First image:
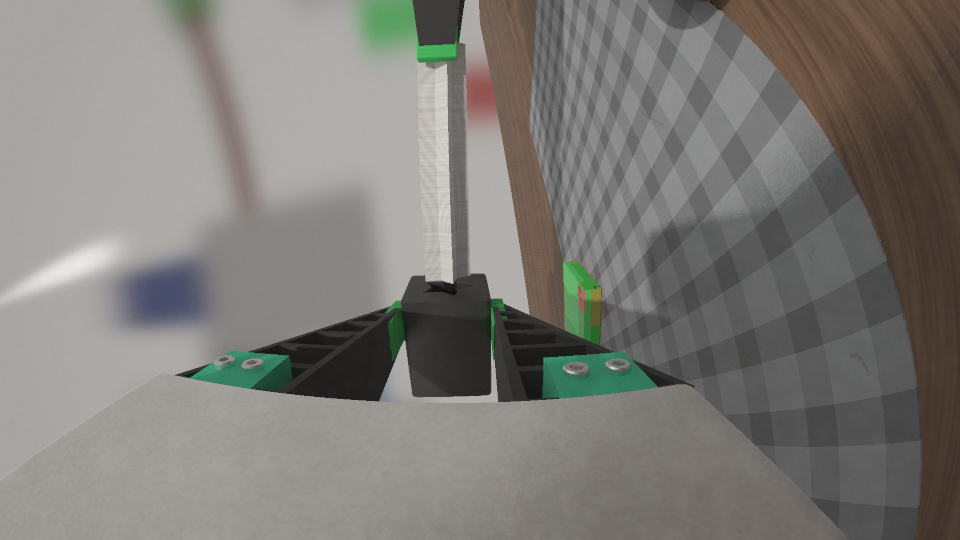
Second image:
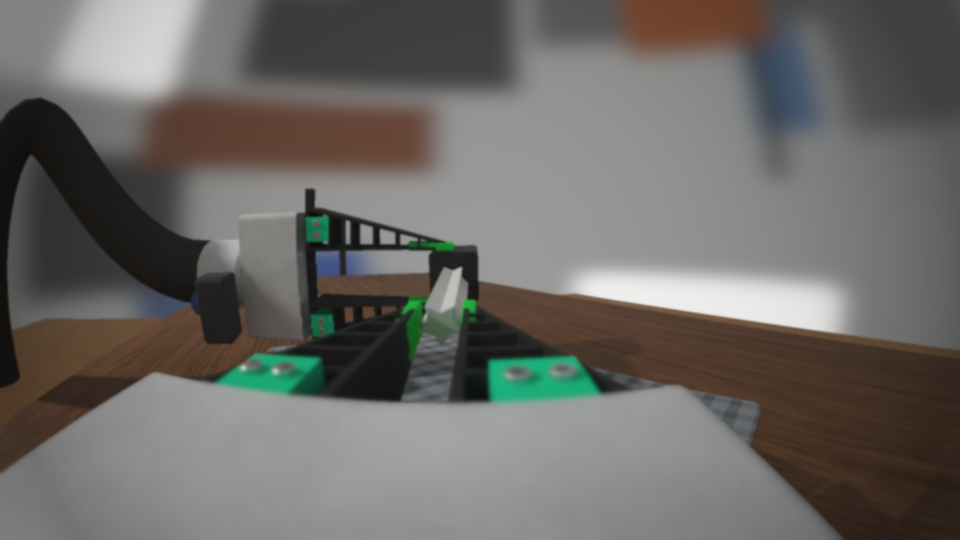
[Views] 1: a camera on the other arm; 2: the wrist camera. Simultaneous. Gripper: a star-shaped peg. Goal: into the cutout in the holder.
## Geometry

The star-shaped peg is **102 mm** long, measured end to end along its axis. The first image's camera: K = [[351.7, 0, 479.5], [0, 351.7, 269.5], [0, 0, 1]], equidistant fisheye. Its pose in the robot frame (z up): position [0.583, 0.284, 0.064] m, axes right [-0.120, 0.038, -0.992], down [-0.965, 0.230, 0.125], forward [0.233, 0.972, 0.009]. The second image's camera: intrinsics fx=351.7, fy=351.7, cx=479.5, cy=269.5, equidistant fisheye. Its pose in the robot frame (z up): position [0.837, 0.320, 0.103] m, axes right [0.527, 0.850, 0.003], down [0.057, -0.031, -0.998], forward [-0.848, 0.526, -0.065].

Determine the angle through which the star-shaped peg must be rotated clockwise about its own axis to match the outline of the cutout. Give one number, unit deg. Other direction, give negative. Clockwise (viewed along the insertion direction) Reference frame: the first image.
0
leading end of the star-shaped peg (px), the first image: (446, 277)
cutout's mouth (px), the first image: (446, 286)
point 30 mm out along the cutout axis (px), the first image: (443, 219)
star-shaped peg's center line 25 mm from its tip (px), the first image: (443, 221)
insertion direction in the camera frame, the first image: [0.02, 0.96, 0.29]
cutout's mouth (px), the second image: (453, 277)
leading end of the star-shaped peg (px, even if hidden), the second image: (453, 278)
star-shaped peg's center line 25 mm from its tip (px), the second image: (451, 286)
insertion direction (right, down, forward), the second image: [-0.02, -0.17, 0.99]
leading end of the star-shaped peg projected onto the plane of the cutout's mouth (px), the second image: (453, 277)
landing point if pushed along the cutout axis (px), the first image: (446, 286)
